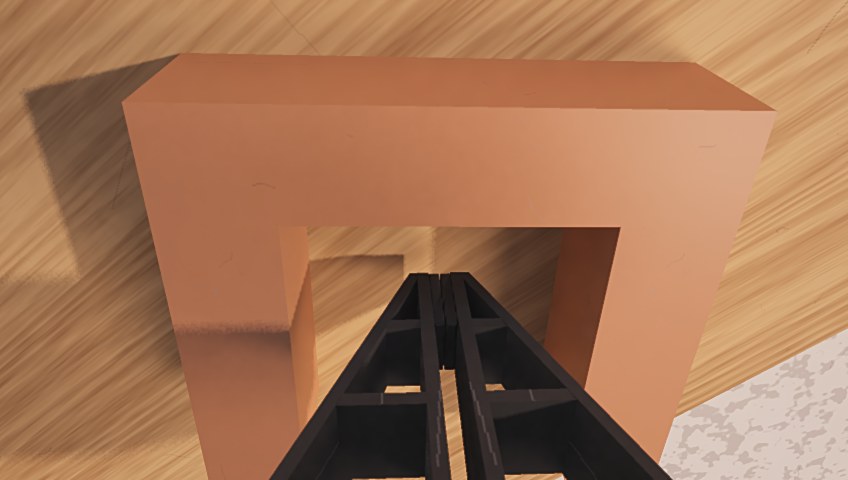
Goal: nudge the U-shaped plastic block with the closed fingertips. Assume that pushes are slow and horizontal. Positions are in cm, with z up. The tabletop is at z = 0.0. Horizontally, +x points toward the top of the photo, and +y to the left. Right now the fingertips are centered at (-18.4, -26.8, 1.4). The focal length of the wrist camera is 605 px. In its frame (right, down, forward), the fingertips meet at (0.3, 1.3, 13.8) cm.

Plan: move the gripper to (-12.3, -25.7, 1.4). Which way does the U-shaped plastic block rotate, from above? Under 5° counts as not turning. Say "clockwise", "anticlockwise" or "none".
none
